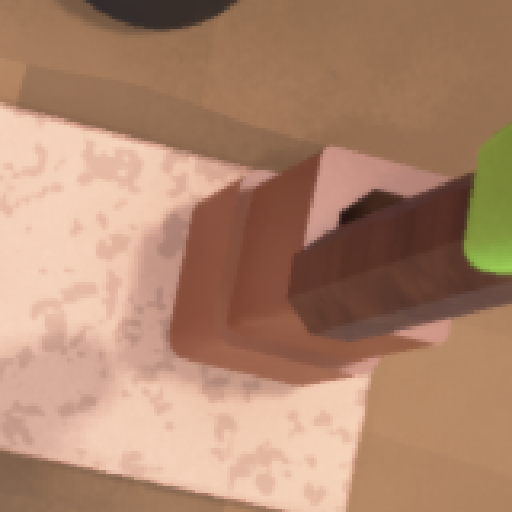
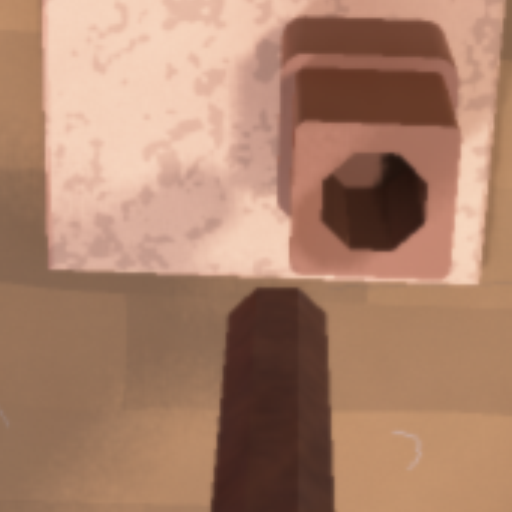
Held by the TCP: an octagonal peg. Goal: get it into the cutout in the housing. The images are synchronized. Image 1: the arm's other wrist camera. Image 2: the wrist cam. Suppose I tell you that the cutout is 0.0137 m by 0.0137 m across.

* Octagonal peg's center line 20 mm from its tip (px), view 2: [275, 407]
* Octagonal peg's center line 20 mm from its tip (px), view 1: [412, 263]
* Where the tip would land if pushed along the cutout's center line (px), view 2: [278, 273]
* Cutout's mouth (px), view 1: [385, 246]
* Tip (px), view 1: [338, 287]
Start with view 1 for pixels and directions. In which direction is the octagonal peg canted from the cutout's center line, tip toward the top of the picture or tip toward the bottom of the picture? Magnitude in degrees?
0°
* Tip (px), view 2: [277, 331]
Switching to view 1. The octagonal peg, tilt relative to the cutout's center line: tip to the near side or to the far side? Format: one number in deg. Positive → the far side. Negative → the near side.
0
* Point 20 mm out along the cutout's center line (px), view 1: [456, 220]
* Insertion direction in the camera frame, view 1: [-0.22, 0.00, 0.98]
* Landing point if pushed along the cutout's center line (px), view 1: [281, 305]
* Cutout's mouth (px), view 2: [374, 202]
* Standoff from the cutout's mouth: 18.5 mm
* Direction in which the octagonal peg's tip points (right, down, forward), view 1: [-0.22, 0.00, 0.98]
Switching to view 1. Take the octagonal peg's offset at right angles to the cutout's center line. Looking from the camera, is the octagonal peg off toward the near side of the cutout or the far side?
Near side
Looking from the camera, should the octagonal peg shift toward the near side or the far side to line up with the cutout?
Far side
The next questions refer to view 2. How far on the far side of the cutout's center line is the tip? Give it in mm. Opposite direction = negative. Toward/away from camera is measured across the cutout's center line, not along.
9.5
